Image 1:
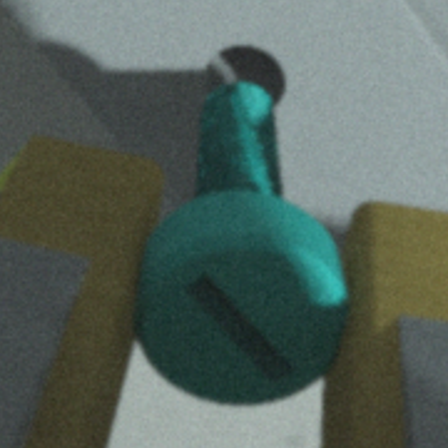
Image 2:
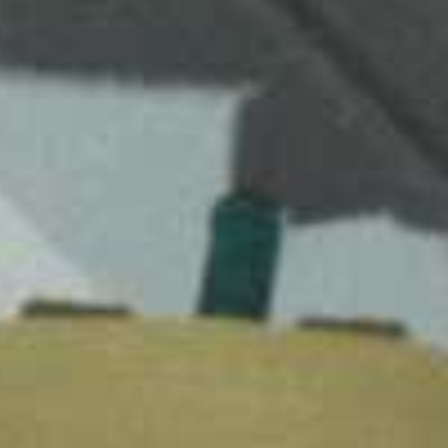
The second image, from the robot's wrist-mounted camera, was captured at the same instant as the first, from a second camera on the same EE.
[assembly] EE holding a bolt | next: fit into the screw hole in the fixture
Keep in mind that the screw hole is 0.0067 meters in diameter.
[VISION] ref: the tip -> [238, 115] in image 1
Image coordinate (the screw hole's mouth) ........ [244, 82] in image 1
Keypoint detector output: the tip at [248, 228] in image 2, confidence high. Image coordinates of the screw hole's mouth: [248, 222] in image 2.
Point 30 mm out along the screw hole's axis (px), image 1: [190, 338]
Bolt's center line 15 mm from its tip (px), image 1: [239, 206]
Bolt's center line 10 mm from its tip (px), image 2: [234, 306]
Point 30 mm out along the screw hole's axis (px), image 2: [242, 432]
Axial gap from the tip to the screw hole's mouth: 3 mm
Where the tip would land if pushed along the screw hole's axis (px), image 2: [248, 209]
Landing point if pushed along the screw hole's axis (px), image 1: [242, 95]

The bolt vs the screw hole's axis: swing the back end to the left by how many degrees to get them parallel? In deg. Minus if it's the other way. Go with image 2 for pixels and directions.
-5.5

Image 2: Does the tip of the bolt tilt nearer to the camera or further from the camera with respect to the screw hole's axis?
Nearer

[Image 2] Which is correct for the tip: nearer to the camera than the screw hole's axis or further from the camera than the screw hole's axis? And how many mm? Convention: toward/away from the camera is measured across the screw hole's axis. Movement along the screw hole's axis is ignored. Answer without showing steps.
1 mm nearer
